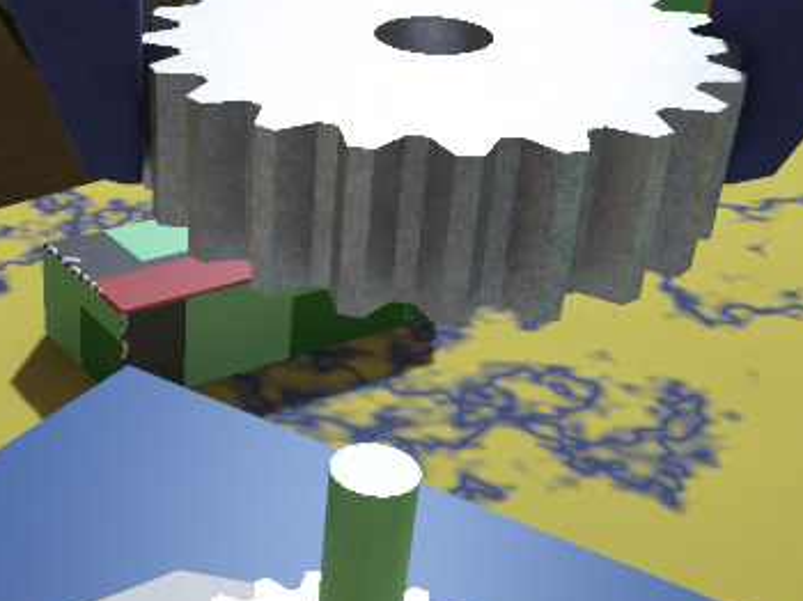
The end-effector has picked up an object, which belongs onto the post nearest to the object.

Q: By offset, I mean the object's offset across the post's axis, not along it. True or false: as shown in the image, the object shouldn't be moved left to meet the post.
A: False
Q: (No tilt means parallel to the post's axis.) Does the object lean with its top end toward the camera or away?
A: toward
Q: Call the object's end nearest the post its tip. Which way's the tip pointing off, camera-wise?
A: Away from the camera.
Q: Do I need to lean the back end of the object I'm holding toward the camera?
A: No.
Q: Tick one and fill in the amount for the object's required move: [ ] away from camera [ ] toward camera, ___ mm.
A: Away from camera, 5 mm
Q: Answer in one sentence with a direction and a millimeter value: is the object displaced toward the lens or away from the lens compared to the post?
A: It is displaced 5 mm toward the lens.
